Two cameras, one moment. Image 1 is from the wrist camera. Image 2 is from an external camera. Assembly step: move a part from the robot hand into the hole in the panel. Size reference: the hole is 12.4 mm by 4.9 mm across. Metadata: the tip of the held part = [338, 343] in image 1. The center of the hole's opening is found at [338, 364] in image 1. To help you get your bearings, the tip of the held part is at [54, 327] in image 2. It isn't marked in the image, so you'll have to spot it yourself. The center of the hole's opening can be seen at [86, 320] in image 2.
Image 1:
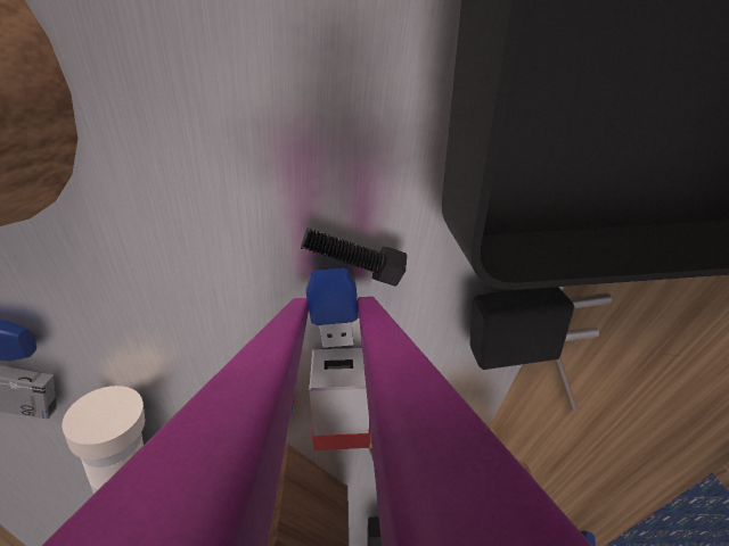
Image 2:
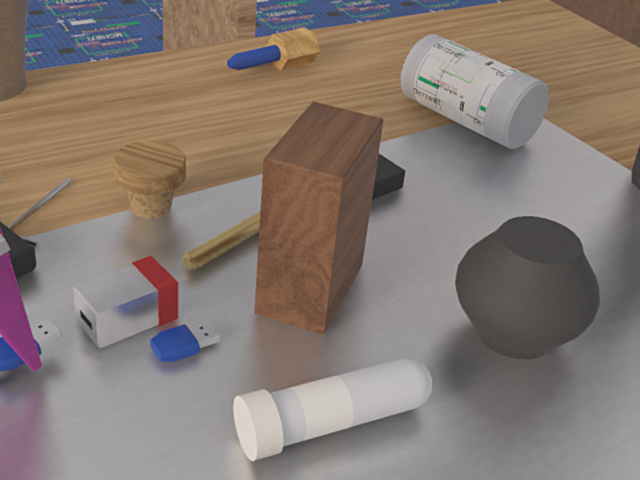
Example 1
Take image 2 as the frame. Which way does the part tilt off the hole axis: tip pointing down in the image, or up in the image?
Up
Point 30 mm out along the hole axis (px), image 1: [336, 310]
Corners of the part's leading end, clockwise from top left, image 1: [323, 340], [353, 338], [353, 345], [322, 348]
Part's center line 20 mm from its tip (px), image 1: [332, 300]
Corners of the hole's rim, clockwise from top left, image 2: [79, 309], [91, 323], [92, 331], [80, 316]
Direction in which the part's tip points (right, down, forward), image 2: [0.73, -0.44, 0.53]
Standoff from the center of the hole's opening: 15.7 mm
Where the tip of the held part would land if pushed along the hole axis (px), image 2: [85, 315]
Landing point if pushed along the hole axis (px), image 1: [339, 369]

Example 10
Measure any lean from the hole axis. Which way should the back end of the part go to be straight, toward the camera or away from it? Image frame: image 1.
Toward the camera, by 7°.
